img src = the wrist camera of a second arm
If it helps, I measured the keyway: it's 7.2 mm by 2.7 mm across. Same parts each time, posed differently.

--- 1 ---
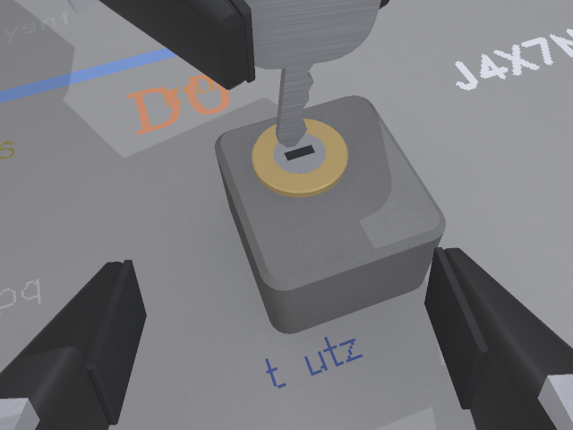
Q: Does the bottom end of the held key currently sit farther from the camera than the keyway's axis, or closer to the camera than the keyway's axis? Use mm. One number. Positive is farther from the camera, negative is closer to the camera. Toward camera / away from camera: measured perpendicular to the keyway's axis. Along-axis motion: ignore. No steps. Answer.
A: 0.1
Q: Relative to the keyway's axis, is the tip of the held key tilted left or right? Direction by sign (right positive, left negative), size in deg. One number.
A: -7
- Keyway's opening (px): (299, 152)
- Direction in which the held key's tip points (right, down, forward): [-0.08, 0.49, 0.87]

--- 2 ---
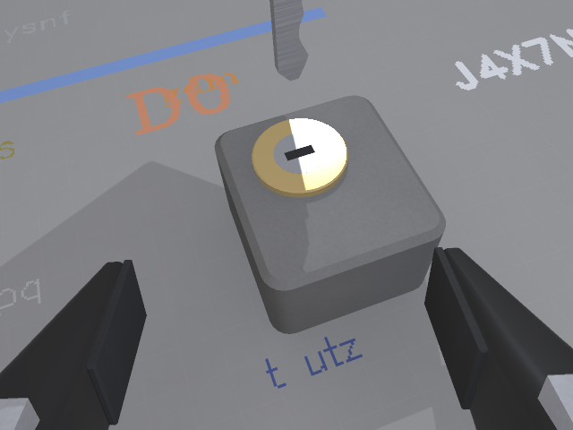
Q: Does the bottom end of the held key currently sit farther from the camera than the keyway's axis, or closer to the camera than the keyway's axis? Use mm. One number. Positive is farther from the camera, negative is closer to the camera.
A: 5.6
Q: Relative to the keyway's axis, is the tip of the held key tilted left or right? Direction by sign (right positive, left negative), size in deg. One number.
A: 0
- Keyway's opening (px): (299, 152)
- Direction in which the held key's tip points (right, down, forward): [0.04, 0.54, 0.84]

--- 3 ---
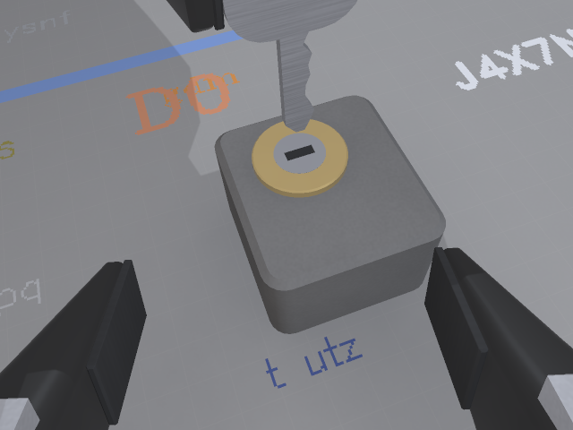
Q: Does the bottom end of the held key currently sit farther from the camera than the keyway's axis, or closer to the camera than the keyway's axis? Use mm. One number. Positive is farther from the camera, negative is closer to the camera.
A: 0.0
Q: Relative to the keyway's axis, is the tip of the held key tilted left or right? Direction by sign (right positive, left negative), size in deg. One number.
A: 0
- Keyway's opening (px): (299, 152)
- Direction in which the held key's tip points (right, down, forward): [0.05, 0.55, 0.84]
